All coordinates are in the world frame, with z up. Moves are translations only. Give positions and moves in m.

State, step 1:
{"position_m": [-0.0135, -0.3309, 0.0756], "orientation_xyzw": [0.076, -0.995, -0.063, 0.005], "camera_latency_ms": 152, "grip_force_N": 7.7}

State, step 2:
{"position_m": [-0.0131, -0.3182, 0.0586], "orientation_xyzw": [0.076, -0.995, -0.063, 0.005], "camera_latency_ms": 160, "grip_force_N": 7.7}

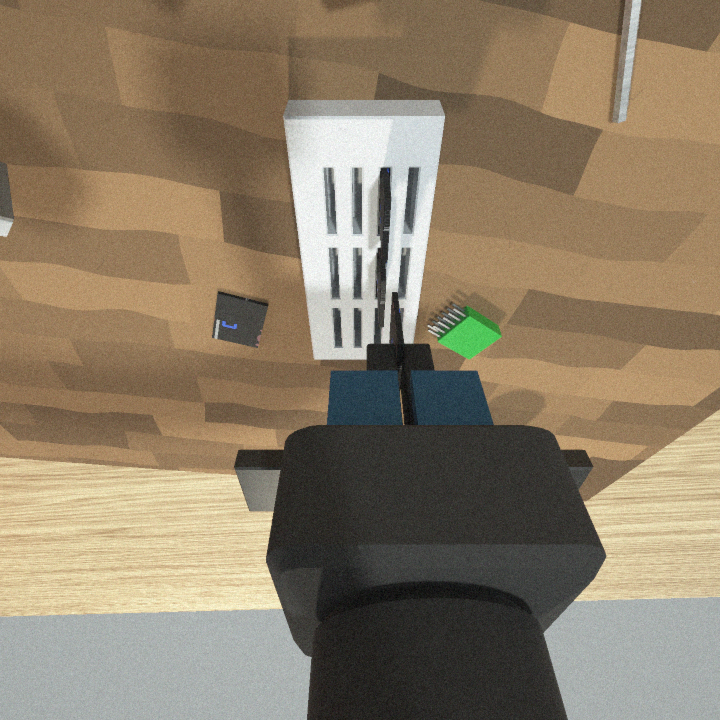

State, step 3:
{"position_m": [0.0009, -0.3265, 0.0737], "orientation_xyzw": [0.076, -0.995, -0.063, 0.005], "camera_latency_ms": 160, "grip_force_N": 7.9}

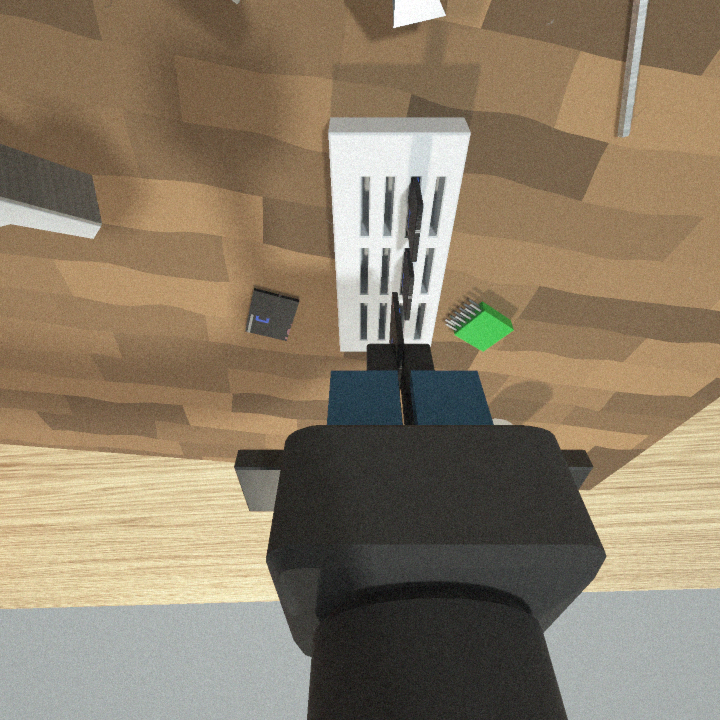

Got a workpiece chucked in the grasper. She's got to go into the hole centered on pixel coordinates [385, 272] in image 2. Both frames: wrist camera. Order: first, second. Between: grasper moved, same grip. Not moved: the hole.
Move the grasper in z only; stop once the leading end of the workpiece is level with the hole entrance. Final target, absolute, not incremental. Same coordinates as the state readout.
[0.0009, -0.3265, 0.0399]

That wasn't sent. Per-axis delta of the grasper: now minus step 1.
[0.0144, 0.0044, -0.0019]

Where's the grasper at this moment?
[0.0009, -0.3265, 0.0737]

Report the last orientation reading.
[0.076, -0.995, -0.063, 0.005]

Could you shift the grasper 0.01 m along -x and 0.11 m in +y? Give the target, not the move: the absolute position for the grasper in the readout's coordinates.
[-0.0091, -0.2165, 0.0737]
